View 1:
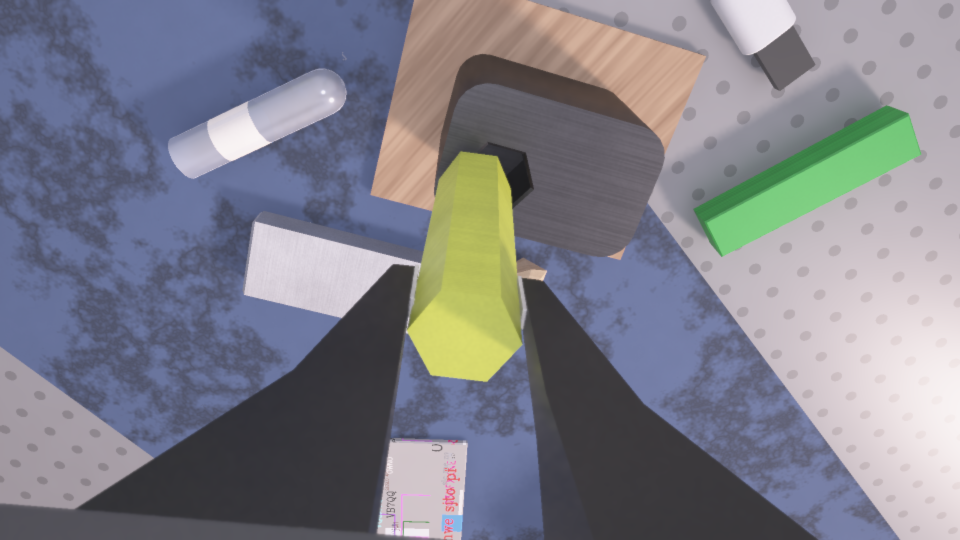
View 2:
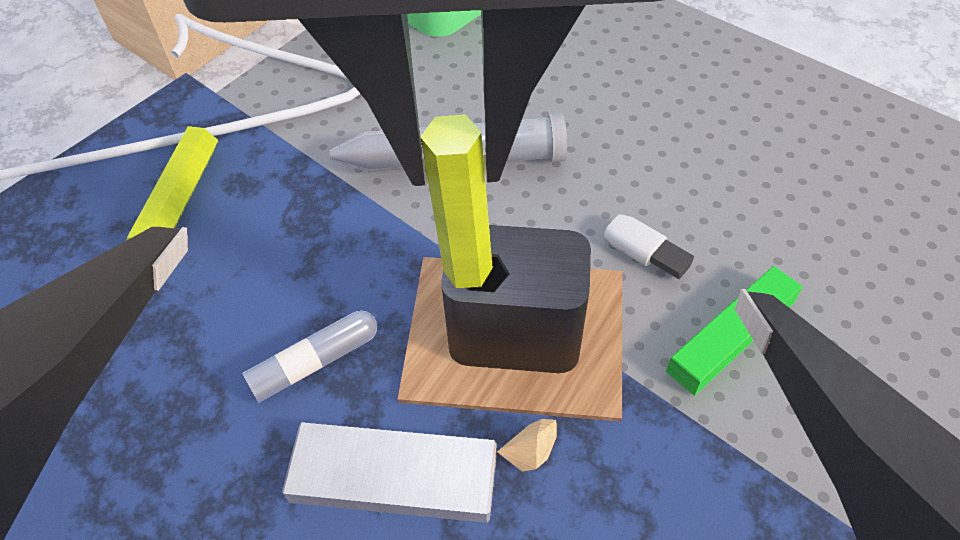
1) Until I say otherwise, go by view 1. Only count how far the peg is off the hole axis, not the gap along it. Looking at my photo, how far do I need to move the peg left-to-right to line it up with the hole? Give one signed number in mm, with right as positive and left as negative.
+6 mm
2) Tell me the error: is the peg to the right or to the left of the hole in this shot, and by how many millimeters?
To the left, 6 millimeters
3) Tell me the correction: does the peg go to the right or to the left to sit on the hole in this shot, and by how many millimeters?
To the right, 6 millimeters
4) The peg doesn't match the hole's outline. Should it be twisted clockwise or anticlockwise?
clockwise
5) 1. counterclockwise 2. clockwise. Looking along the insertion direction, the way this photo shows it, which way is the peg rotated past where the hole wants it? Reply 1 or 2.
1
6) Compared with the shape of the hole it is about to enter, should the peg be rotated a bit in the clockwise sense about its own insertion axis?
Yes
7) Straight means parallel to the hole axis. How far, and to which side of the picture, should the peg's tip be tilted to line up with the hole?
2° to the left
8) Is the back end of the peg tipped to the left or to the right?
left
